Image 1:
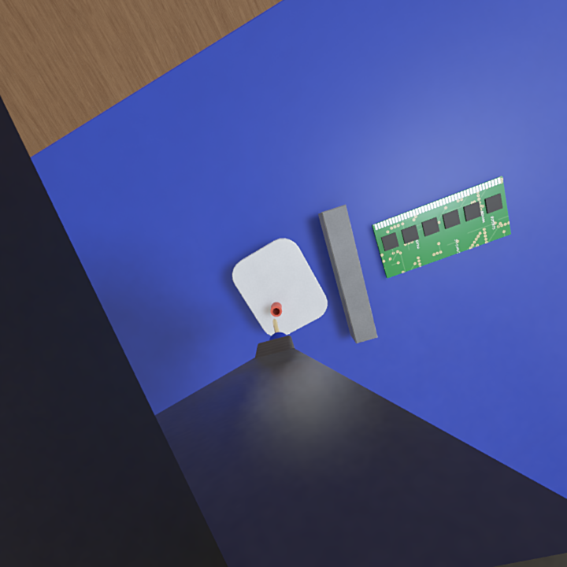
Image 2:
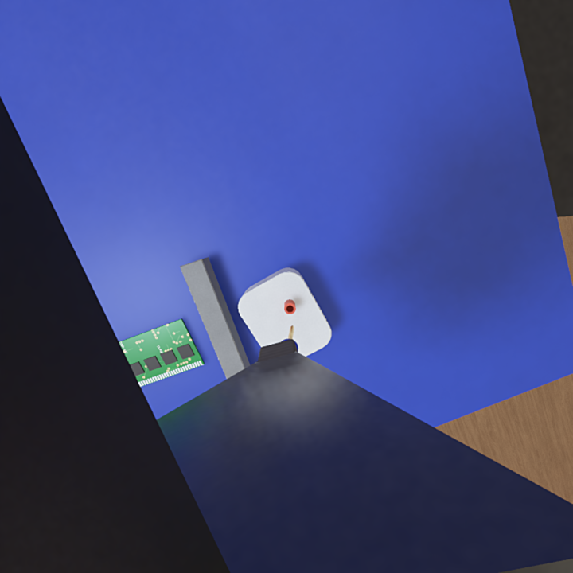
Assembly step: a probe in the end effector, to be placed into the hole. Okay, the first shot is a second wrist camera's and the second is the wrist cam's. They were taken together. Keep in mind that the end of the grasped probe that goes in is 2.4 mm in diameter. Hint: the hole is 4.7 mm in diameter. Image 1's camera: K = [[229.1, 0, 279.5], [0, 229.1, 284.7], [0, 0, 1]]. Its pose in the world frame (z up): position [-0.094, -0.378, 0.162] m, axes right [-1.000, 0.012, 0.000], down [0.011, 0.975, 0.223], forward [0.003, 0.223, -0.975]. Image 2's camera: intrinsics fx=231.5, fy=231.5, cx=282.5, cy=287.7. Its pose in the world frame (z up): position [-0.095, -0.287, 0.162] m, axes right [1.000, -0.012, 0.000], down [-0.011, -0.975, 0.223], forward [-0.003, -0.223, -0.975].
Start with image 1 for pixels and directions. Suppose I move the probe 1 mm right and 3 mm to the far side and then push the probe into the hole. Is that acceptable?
Not yet. Swing the probe's back end 6° left, pivoting on its tip. Then make that move, and guide it straight in.
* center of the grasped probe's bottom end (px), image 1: (274, 318)
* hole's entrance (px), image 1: (276, 311)
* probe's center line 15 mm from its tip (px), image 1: (276, 330)
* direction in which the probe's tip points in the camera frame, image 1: [-0.11, -0.23, 0.97]
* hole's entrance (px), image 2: (290, 308)
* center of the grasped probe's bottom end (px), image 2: (292, 325)
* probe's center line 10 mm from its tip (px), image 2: (291, 333)
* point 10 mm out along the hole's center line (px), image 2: (290, 314)
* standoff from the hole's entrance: 19 mm
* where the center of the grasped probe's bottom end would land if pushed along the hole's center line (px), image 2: (291, 313)
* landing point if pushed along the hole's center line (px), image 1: (274, 307)
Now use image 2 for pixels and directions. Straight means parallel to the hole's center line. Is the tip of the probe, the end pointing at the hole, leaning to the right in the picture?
Yes
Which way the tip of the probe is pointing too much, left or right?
It points too much to the right.
